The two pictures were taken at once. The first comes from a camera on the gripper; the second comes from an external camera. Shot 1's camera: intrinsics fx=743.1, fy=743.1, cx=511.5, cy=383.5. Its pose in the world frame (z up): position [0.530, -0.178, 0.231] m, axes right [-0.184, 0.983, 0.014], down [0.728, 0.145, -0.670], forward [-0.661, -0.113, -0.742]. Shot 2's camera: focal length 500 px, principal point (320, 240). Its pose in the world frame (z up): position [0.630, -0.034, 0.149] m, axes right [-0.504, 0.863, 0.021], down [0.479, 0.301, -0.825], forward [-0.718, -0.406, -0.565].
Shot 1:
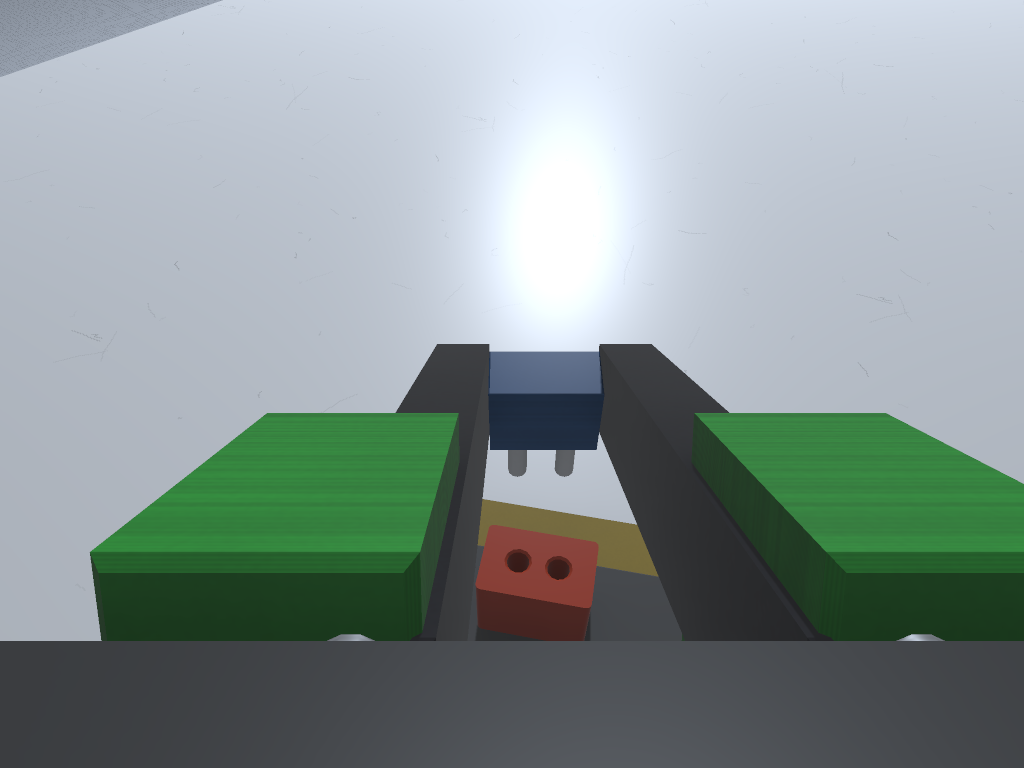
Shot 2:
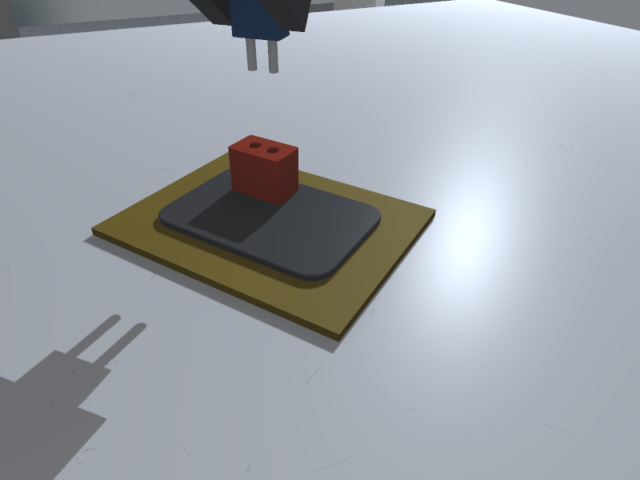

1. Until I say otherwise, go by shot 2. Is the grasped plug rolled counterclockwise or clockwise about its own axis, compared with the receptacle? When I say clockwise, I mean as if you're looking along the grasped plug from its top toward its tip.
counterclockwise
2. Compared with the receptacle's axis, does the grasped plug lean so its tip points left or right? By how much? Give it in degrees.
right, 1 degree
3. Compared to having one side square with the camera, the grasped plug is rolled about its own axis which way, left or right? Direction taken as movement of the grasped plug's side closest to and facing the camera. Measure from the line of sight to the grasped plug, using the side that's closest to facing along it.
left
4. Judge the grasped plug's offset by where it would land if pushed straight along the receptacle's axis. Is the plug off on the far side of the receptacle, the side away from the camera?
Yes
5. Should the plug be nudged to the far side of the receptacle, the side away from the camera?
No
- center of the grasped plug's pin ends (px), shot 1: (540, 469)
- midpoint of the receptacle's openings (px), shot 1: (538, 564)
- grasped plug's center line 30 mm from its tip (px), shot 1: (544, 393)
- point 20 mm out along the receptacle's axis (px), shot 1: (541, 528)
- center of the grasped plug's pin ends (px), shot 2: (263, 70)
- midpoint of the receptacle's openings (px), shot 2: (263, 147)
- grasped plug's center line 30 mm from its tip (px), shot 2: (259, 7)
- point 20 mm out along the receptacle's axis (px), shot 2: (261, 112)
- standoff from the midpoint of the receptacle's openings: 39.9 mm
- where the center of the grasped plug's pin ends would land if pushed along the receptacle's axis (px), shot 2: (266, 143)
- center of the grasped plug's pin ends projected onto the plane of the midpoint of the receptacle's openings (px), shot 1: (534, 547)
